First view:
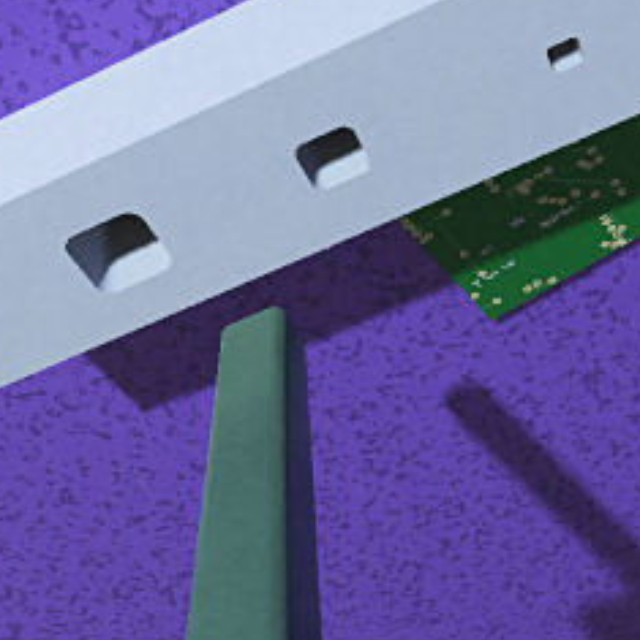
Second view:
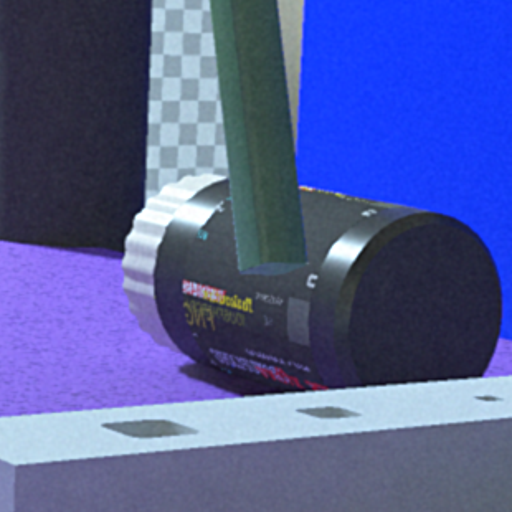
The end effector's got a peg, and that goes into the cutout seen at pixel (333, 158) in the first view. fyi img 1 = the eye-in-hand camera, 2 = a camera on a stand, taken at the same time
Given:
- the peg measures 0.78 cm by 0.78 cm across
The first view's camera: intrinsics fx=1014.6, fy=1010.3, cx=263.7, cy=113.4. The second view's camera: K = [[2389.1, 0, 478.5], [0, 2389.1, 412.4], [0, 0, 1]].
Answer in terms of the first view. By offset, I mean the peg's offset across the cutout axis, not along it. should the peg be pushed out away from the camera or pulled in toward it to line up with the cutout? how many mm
pulled in toward the camera, 7.1 mm
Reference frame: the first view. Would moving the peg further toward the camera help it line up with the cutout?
Yes
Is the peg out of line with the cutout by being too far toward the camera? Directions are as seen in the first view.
No
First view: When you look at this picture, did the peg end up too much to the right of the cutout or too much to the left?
left
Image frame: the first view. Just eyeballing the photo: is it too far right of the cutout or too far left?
It's too far left.
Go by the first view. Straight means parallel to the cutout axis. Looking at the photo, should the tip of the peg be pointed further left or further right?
It should be pointed further left.
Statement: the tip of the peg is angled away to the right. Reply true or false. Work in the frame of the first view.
true
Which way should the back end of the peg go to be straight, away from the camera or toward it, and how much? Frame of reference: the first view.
Away from the camera, 20 degrees.
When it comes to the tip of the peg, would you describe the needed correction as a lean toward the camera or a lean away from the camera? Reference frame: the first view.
Toward
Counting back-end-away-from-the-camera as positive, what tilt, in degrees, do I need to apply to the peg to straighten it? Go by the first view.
20 degrees
